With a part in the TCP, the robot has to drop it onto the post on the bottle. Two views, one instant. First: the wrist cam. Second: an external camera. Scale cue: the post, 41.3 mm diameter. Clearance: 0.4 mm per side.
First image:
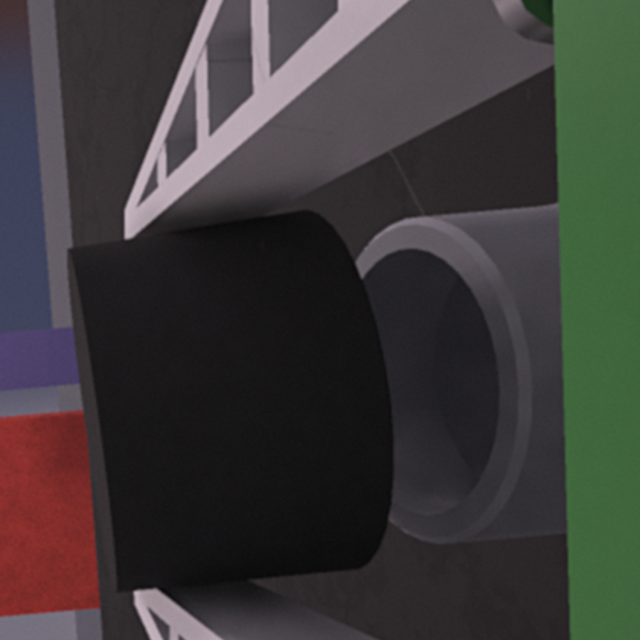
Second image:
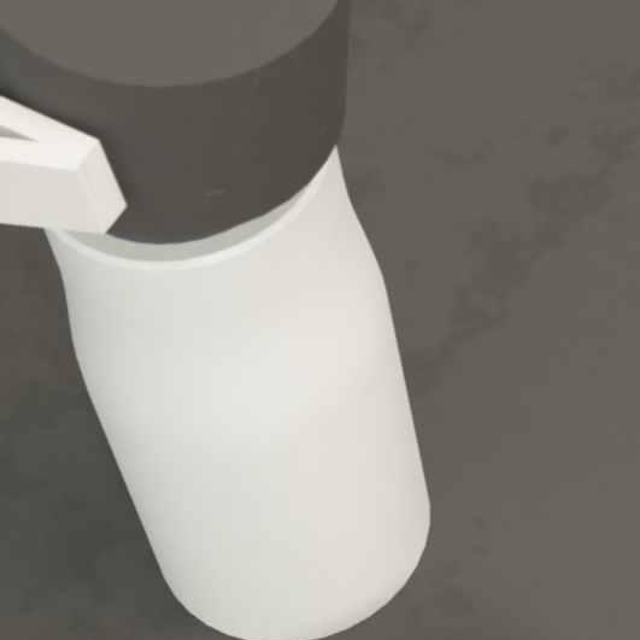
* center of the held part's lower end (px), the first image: (320, 389)
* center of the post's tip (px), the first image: (407, 382)
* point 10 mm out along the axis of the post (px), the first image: (329, 388)
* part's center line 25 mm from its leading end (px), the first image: (123, 415)
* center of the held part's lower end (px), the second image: (169, 95)
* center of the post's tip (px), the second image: (179, 145)
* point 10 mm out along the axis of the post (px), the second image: (163, 95)
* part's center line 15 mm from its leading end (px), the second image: (164, 17)
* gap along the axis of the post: 11 mm
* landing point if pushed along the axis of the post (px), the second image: (185, 148)
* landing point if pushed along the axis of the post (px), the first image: (402, 382)
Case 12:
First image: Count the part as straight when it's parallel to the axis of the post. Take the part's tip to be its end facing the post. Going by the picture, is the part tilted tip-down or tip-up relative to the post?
tip-up
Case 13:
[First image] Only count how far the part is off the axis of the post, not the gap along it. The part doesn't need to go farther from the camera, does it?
No, it doesn't.
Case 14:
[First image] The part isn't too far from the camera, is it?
Yes, it is.
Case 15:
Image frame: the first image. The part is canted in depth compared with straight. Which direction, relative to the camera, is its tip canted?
Toward the camera
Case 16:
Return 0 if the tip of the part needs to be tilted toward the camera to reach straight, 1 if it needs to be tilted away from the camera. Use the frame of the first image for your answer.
1
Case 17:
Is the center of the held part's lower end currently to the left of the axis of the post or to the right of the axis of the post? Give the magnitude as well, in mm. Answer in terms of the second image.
right, 1 mm
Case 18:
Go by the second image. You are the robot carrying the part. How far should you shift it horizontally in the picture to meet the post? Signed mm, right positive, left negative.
-1 mm
